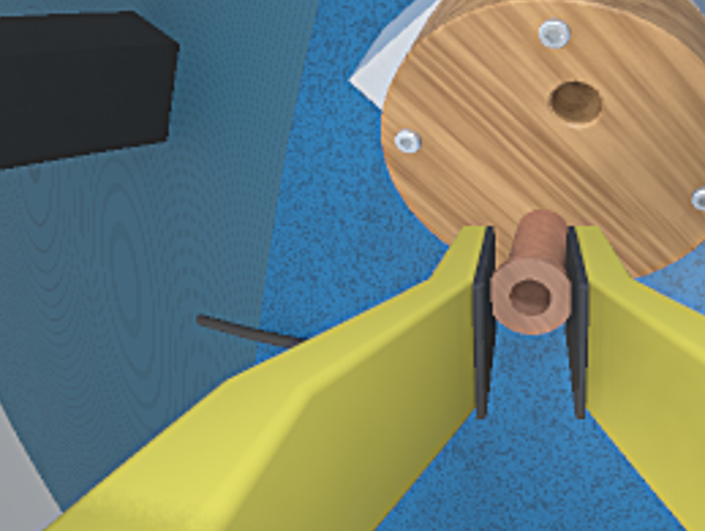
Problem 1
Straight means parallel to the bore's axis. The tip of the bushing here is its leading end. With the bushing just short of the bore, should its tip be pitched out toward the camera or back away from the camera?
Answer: Out toward the camera
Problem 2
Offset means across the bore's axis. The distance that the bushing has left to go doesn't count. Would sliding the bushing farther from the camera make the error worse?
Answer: Yes
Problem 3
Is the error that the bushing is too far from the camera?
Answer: Yes
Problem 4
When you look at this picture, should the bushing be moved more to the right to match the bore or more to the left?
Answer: right
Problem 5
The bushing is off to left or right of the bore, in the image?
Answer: Left
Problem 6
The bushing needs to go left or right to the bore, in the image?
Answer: Right
